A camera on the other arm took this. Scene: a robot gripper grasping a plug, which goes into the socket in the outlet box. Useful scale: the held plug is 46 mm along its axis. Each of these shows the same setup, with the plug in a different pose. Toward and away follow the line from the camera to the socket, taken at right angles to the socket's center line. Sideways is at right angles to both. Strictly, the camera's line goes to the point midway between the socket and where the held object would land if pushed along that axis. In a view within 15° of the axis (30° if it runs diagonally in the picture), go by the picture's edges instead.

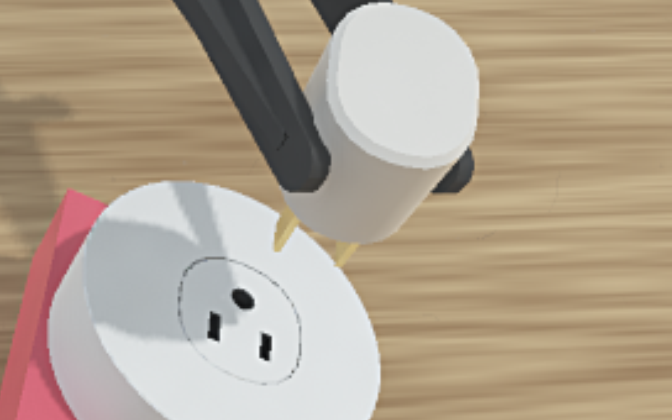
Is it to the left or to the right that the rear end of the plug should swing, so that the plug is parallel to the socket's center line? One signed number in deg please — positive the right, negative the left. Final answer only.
3

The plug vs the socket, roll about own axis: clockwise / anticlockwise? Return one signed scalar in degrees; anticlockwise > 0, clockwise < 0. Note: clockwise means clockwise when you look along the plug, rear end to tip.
2

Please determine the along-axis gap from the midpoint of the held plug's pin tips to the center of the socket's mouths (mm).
30.4 mm

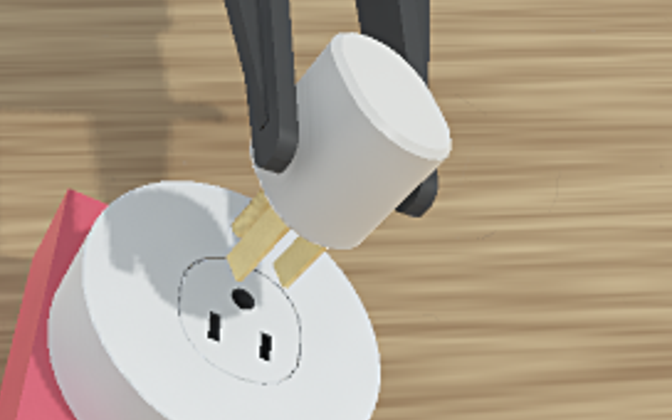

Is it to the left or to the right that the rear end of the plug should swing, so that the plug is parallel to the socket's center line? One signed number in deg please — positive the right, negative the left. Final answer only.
-3

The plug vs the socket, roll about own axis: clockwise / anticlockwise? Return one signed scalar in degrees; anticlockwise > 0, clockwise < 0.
24

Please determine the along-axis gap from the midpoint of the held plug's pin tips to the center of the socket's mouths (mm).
15.1 mm

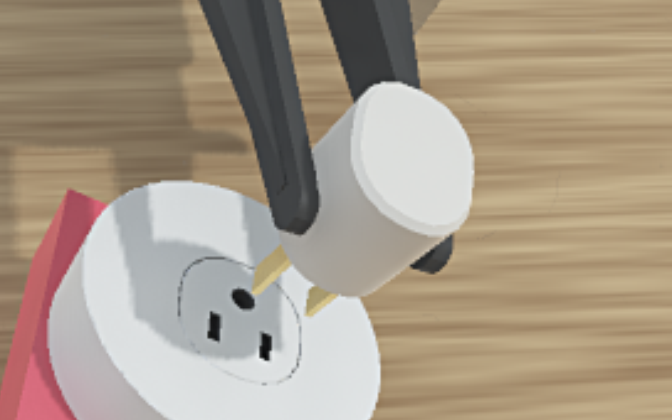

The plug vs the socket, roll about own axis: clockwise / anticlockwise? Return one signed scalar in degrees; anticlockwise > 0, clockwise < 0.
0

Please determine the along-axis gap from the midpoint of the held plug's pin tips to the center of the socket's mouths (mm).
16.0 mm

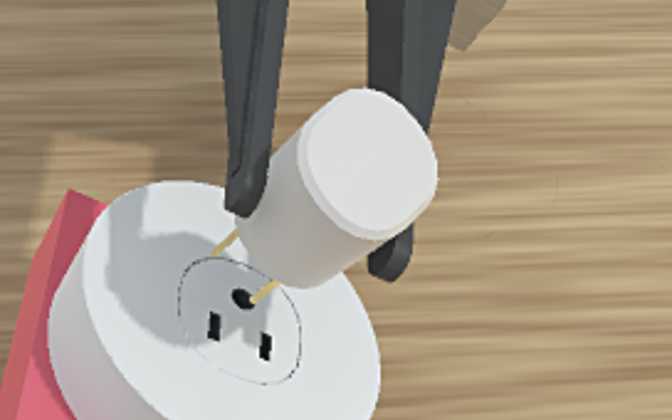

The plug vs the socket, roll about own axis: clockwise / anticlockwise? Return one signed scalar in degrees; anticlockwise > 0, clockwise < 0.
-32

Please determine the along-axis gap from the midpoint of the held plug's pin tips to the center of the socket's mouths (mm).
11.9 mm

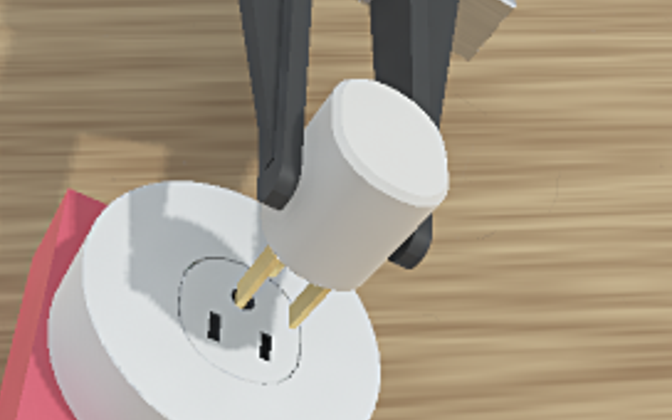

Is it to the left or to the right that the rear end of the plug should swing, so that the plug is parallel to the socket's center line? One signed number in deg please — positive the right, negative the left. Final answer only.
0

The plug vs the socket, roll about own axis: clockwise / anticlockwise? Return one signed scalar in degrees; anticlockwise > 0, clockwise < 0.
0

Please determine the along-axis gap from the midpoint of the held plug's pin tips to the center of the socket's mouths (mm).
10.9 mm

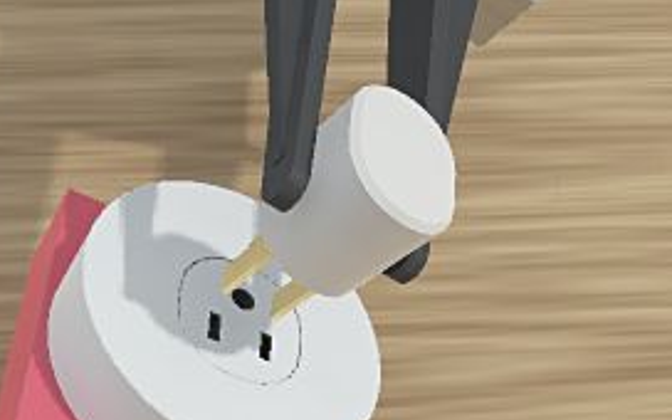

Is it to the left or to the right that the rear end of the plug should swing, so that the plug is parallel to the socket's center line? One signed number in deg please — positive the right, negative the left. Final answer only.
-10

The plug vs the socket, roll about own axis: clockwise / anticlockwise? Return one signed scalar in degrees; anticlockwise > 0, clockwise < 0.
0

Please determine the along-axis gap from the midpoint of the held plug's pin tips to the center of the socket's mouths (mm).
13.1 mm

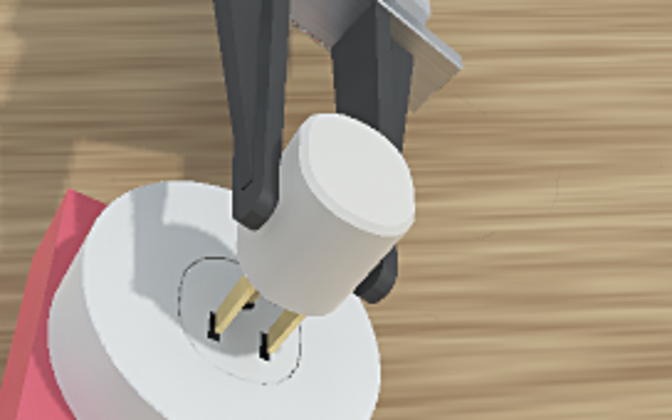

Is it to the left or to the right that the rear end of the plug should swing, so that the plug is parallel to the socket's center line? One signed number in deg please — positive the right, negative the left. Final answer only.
1

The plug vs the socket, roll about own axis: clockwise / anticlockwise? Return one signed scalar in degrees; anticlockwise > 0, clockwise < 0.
0

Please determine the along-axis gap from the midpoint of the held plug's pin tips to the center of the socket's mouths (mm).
1.9 mm

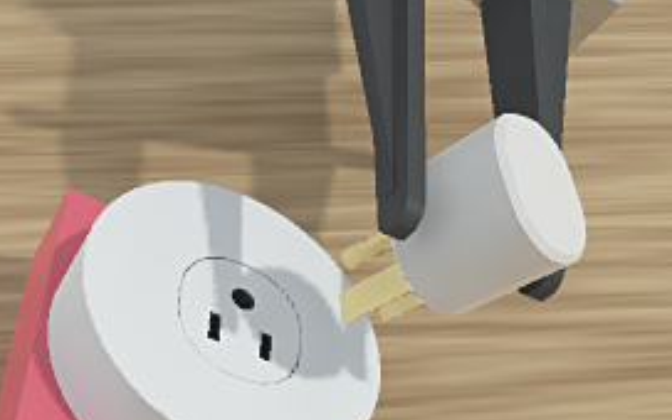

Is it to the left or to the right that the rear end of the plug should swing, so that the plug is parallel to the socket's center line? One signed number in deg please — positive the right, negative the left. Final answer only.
-16

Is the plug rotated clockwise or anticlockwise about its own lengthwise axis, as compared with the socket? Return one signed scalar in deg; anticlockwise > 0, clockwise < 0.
30

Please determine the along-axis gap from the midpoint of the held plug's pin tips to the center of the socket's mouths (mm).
19.6 mm
